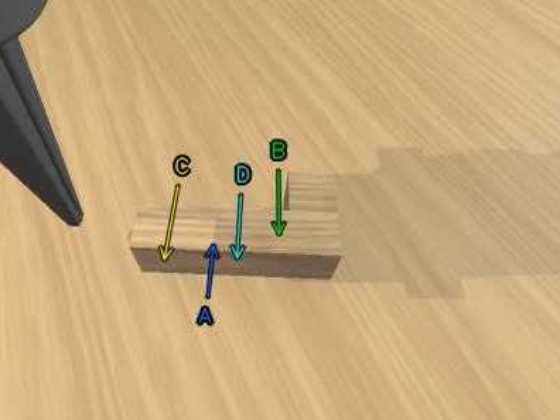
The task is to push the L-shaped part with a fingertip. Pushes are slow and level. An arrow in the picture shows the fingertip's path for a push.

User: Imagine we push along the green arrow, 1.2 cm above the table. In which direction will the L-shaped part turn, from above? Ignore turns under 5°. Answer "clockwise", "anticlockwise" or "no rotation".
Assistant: clockwise
